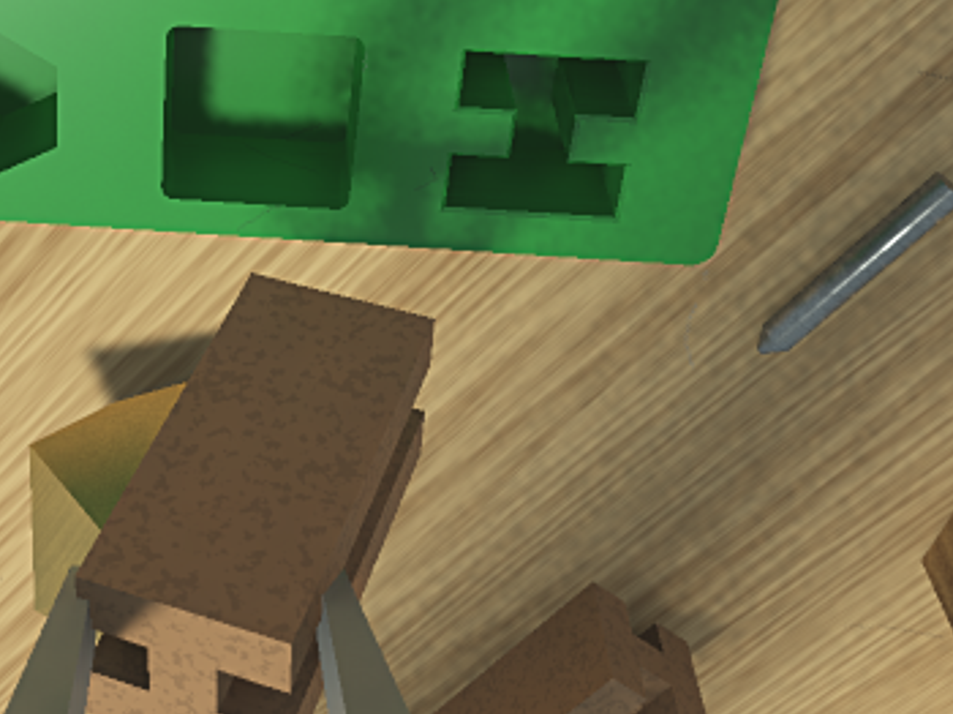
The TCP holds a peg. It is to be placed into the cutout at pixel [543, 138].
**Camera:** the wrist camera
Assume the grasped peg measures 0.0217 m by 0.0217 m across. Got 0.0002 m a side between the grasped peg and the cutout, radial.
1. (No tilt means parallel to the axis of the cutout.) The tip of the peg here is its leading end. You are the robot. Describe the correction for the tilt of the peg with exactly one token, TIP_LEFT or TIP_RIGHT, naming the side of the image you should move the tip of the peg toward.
TIP_LEFT

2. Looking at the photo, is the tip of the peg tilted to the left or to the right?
To the right.

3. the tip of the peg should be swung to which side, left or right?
left

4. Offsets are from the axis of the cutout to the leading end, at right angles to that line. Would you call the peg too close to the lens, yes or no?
No

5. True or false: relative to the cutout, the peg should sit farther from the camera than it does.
False

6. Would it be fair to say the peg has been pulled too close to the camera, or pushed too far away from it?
pushed

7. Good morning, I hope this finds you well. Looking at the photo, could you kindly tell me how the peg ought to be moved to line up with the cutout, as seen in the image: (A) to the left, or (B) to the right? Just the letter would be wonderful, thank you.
B

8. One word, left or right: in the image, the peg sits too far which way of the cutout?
left

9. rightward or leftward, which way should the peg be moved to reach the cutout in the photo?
rightward

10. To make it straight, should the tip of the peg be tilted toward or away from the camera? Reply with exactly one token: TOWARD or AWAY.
AWAY

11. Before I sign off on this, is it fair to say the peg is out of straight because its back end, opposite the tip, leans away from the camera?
Yes
